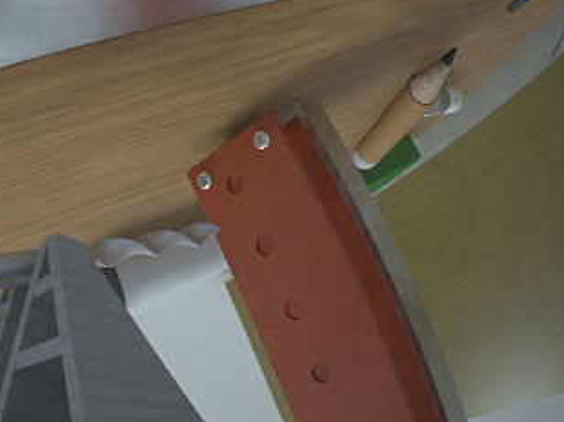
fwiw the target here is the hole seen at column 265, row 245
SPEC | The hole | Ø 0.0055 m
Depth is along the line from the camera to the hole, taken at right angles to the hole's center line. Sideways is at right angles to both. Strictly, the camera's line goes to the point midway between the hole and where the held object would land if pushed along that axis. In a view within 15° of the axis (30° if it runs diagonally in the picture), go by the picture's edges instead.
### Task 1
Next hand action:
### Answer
Shift the grasped part 7 mm down in the image and 2 mm towards the camera. Then guide it straight in.
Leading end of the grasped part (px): [210, 232]
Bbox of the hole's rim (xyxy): [255, 235, 274, 256]
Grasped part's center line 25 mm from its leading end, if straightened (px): [135, 248]
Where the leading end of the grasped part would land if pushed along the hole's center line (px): [252, 222]
